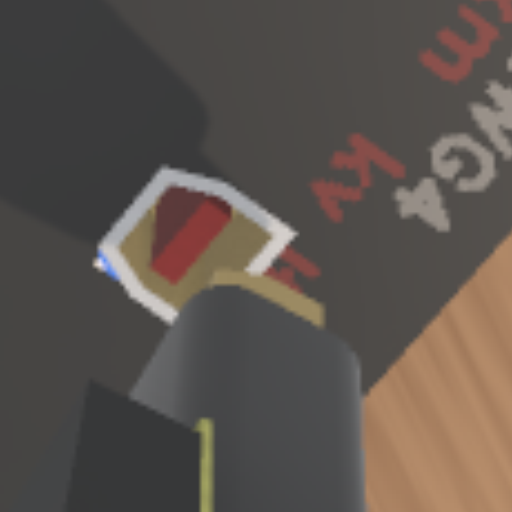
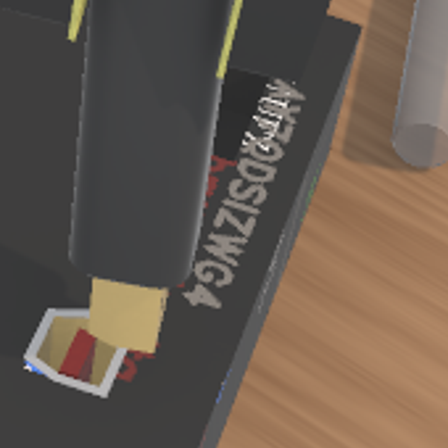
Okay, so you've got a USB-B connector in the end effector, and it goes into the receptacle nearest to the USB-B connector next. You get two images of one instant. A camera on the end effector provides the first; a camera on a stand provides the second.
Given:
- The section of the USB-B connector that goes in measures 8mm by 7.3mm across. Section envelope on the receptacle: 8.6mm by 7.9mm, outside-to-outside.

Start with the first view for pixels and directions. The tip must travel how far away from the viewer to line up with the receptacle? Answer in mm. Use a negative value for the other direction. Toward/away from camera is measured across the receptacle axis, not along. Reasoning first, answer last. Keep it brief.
The first view: tip at (244, 327), receptacle at (189, 248)
The second view: tip at (126, 322), receptacle at (78, 347)
Let g be the gap along the axis, d the offset away from the first view's camera, and s the offset to the right in the first view
s ≈ 4.1 mm
In the first view it looks 4.9 mm out along the axis: 0.43 g + 0.9 d - 0.02 s = 4.9
In the second view it looks 3.3 mm out along the axis: 0.61 g - 0.75 d + 0.26 s = 3.3
Solving: g = 6.6 mm, d = 2.4 mm
=> -2.4
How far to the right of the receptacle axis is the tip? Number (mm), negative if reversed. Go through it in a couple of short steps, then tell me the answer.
Tip at (244, 327), receptacle at (189, 248)
Gap along the axis ≈ 6.6 mm
Pushed straight in, it lands at (247, 284)
Its miss has a component of 60.3 px to the right
Scale that way ≈ 14.75 px/mm
Offset = 60.3 / 14.75 = 4.1 mm
=> 4.1
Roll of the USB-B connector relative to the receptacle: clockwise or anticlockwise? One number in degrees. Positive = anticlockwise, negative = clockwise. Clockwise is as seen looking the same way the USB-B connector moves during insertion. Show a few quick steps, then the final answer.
Across its tip, its midline runs from (196, 302) to (292, 353)
Matched to the receptacle, that would run from (200, 296) to (288, 359)
So it's rolled about 8° anticlockwise
=> 8
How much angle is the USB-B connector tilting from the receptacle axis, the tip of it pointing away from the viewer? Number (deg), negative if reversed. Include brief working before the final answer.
If it were straight, the USB-B connector would be seen about 27° from end-on
It's seen about 21° from end-on
Its tail end leans 27 - 21 = 6° toward the viewer, so its tip points away from the viewer
=> 6
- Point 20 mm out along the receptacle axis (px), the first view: (176, 384)
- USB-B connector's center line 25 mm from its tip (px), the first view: (237, 476)
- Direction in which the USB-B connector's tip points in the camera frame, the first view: [0.02, -0.42, 0.91]
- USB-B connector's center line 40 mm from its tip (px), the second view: (160, 26)
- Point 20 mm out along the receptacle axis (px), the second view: (94, 229)
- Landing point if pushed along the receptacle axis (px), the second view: (120, 359)
